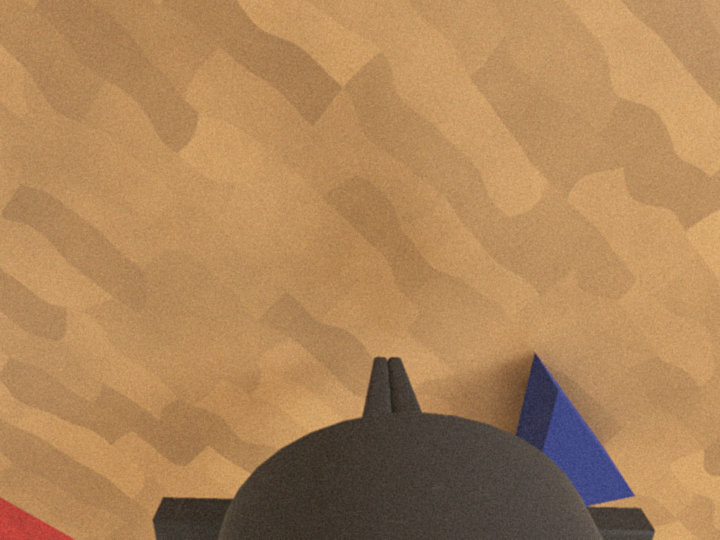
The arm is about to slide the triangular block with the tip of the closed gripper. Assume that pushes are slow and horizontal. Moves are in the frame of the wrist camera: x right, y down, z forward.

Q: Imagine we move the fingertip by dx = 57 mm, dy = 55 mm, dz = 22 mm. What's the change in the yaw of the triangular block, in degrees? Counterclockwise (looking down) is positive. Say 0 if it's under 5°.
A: 31

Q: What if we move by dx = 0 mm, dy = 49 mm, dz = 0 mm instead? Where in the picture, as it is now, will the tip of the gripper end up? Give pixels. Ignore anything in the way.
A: (386, 532)

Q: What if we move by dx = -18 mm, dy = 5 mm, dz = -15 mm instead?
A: (322, 396)
